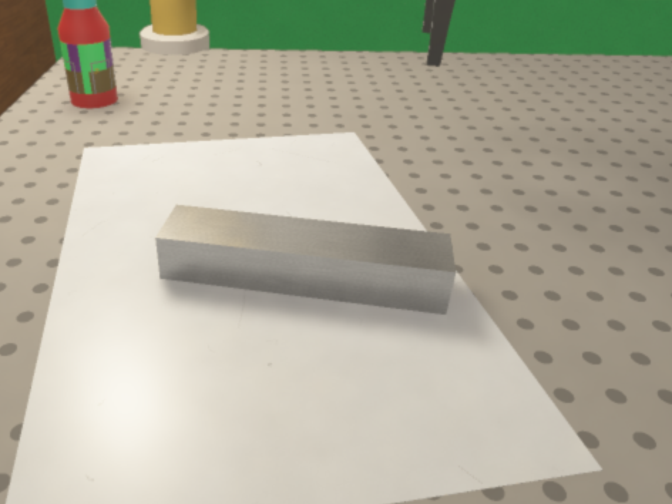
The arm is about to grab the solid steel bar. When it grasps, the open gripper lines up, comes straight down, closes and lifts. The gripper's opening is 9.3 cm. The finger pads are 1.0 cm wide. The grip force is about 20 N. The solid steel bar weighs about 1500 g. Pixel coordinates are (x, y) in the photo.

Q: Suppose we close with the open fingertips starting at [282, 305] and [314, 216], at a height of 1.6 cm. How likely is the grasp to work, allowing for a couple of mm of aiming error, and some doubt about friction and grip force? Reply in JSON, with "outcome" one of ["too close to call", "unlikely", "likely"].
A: {"outcome": "too close to call"}
